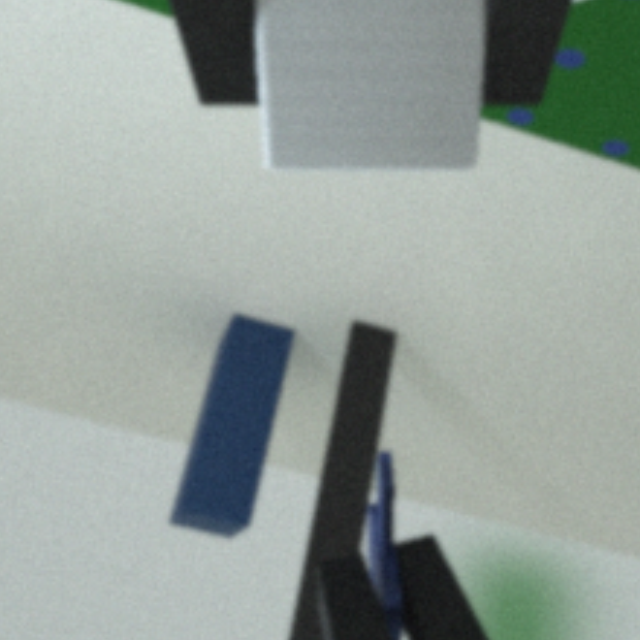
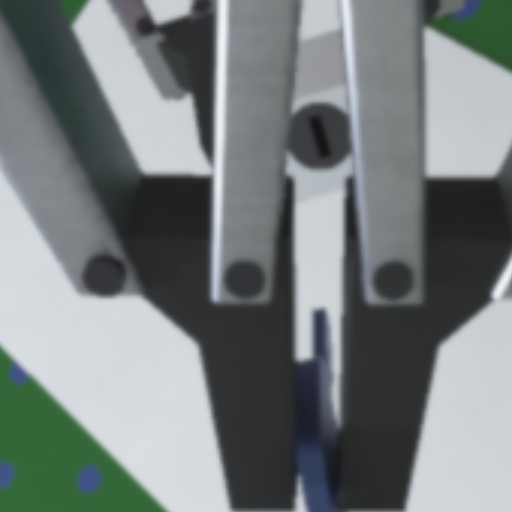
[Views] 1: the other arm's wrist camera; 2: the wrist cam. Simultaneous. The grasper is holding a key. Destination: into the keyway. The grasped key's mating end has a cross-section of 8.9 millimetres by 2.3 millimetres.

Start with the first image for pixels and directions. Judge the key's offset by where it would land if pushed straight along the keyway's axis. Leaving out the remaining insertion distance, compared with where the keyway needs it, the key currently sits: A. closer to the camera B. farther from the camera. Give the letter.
B

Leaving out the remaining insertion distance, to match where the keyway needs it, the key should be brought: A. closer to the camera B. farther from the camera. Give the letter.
A
